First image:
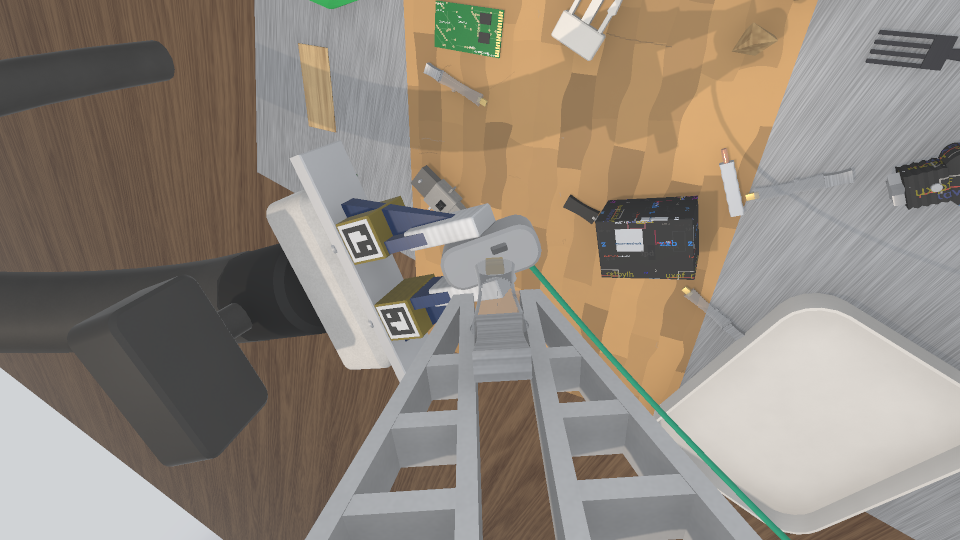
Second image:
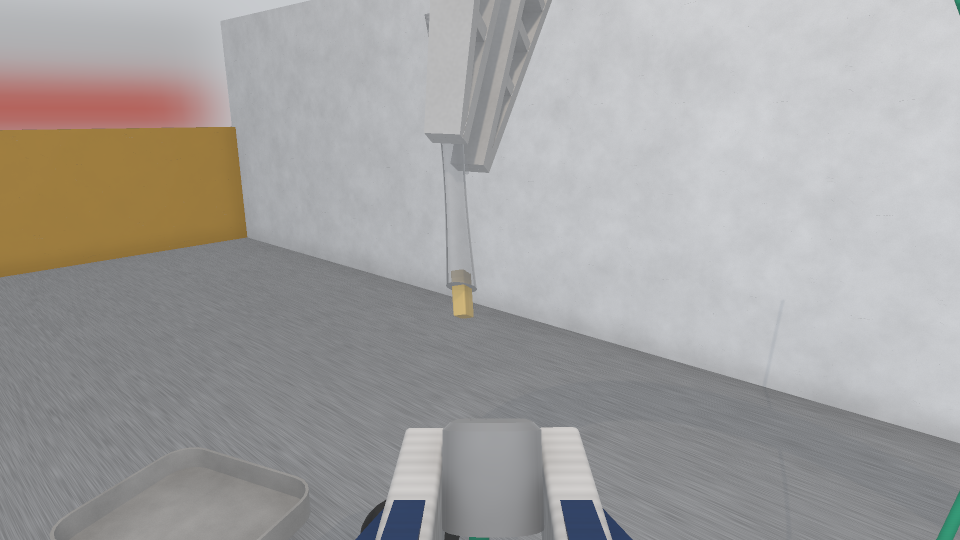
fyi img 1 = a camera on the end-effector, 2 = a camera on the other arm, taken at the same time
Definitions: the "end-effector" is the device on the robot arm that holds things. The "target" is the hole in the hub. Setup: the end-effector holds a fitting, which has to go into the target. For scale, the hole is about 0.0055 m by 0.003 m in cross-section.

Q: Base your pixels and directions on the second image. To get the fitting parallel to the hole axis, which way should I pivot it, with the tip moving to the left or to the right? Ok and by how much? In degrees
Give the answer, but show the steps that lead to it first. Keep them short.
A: Tip at [463, 316]
30 mm back along its center line: [454, 171]
If it were straight, that would be at [463, 171]
The difference has a component of 9.5 px to the left
At about 4.88 px/mm, that's 9.5 / 4.88 = 1.9 mm
Its back end leans asin(1.9 / 30) = 4° that way, so its tip points to the right
Final answer: left, 4°
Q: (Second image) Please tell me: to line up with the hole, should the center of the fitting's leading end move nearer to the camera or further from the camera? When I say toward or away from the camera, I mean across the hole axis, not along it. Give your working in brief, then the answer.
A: The second image: tip at [463, 316], hole at [478, 419]
The first image: tip at [494, 261], hole at [499, 248]
Let g be the gap along the axis, d the offset away from the second image's camera, and s the offset to the right in the second image
s ≈ -2.7 mm
In the second image it looks 19.3 mm out along the axis: 1.0 g + 0.02 d = 19.3
In the first image it looks -2.1 mm across the axis (right is positive): 0.98 d + 0.2 s = -2.1
Solving: g = 19.3 mm, d = -1.6 mm
Final answer: further
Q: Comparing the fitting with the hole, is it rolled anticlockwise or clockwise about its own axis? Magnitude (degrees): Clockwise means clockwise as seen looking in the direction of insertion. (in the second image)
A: clockwise, 16°
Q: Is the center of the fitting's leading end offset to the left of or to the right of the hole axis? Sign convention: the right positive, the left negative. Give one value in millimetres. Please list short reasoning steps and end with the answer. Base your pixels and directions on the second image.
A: Tip at [463, 316], hole at [478, 419]
Gap along the axis ≈ 19.3 mm
Pushed straight in, it lands at [463, 420]
Its miss has a component of 14.4 px to the left
Scale that way ≈ 5.37 px/mm
Offset = 14.4 / 5.37 = 2.7 mm
Final answer: -2.7
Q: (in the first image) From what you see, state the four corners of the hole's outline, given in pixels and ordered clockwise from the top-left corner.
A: [489, 247], [505, 241], [508, 249], [492, 255]
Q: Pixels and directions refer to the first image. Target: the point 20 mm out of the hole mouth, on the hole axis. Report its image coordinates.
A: [502, 268]
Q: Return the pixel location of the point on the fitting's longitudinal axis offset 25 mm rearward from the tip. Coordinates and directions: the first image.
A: [496, 288]
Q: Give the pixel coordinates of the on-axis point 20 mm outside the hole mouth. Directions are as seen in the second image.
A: [477, 314]
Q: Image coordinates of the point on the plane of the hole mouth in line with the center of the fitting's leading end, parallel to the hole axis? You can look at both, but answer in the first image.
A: [491, 243]
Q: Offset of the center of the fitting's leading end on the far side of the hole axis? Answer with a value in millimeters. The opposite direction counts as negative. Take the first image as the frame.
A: -2.3
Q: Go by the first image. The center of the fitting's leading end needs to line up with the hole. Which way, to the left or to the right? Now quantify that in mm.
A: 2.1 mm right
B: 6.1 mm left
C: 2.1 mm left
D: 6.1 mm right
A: A
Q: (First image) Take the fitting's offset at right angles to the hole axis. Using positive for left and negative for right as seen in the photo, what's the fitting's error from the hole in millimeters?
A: +2.1 mm
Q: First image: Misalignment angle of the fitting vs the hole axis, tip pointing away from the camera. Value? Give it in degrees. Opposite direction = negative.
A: 4
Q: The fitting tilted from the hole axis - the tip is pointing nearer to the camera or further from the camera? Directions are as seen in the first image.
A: further
